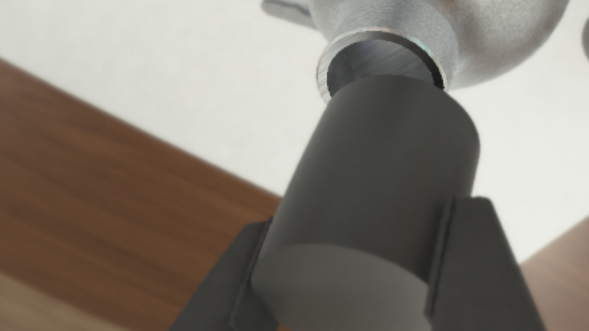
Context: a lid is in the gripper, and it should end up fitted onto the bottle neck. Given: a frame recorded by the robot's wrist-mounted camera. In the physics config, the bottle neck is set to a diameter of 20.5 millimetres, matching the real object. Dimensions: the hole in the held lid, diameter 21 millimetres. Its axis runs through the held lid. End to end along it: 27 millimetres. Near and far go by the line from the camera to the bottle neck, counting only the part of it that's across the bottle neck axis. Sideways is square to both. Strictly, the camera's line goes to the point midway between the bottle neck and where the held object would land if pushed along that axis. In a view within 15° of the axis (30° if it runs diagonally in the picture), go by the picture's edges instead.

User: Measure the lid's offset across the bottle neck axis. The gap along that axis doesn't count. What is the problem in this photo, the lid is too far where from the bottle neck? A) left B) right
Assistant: B
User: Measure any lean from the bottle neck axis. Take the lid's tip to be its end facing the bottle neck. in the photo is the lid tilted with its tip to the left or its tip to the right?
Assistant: right
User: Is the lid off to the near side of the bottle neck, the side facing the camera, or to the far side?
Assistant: far
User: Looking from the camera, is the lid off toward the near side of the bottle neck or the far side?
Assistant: Far side
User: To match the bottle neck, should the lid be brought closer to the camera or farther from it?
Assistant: Closer
